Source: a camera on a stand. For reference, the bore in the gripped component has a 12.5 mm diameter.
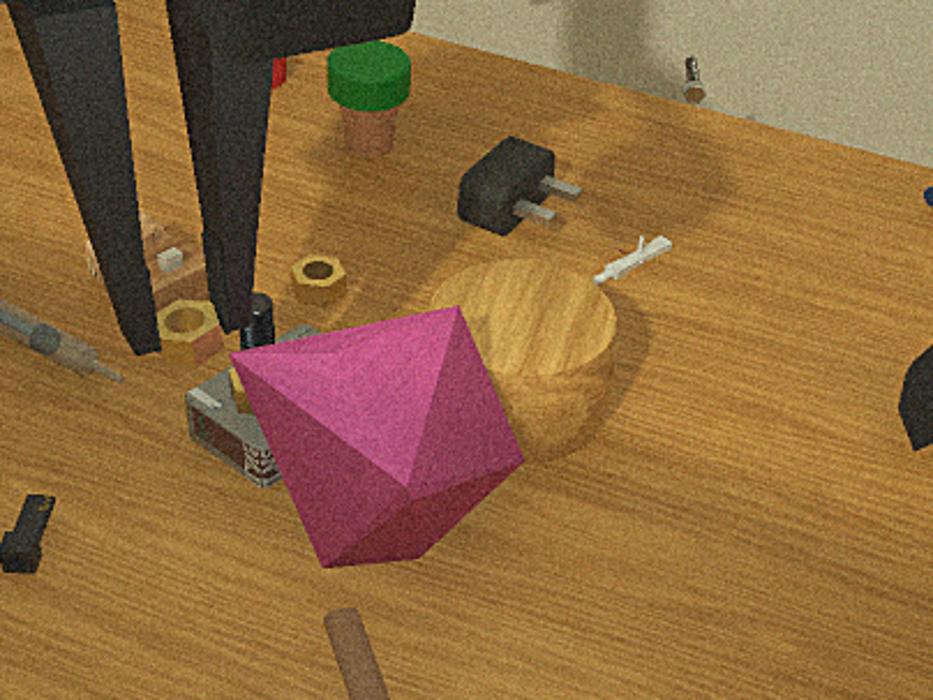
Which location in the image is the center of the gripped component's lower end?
[191, 345]

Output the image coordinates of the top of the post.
[254, 301]

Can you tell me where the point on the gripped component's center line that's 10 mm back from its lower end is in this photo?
[185, 320]

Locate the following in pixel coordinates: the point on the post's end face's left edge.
[237, 303]

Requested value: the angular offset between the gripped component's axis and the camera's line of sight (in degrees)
52

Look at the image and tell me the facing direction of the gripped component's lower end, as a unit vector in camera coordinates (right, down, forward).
[0.04, 0.70, 0.72]

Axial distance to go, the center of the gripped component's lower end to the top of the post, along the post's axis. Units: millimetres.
3.4 mm

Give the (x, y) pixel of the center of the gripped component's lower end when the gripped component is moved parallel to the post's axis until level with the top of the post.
[191, 354]

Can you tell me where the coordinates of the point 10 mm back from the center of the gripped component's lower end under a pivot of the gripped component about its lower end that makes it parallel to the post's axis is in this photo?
[188, 320]

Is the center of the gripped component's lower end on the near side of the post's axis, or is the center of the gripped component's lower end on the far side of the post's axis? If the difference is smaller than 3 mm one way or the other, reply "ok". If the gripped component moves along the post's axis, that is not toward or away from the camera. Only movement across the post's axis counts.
near side

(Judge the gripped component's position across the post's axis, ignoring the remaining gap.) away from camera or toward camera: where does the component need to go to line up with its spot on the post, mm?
away from camera, 24.6 mm

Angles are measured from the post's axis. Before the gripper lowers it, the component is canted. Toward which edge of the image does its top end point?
Left

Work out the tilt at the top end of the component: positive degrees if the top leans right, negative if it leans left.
-5°

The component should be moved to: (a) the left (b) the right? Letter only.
b
